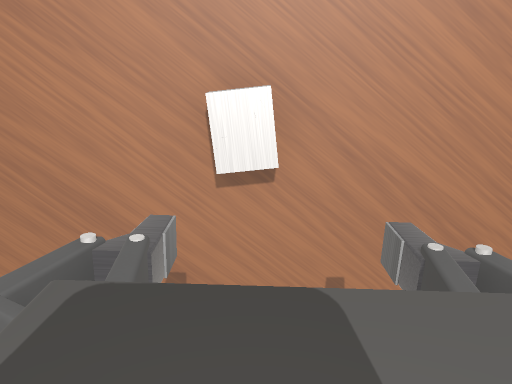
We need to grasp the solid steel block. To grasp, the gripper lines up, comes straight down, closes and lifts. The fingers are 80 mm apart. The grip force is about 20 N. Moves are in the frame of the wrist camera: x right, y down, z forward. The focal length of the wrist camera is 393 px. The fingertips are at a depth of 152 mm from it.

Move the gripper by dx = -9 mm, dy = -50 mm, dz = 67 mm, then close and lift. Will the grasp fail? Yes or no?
No

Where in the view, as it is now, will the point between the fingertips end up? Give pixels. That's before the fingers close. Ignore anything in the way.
[256, 134]

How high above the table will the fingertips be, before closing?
7 mm
